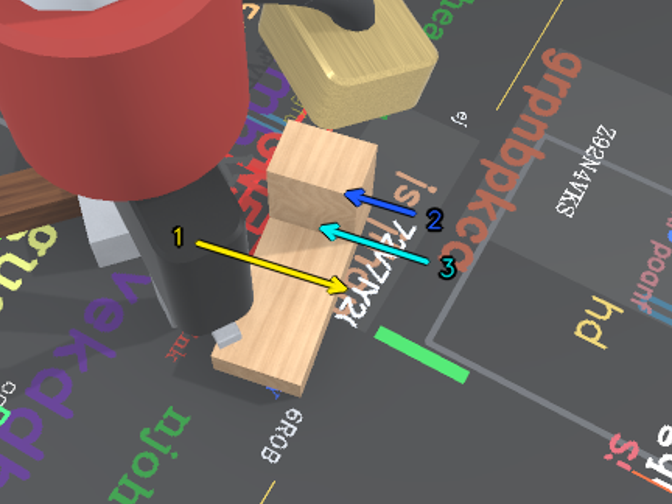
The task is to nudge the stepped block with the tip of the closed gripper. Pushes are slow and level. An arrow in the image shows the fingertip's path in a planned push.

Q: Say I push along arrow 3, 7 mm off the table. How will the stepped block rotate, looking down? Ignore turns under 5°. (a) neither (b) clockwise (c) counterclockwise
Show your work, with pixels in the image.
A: The push goes from [426, 261] to [322, 228].
In the image, it goes mostly left.
The center of mass is at [306, 237]. Projected to the push's height, it's at [306, 249].
The push's line passes above the center of mass.
Pushing left, above the center of mass, turns it counterclockwise.
Answer: c
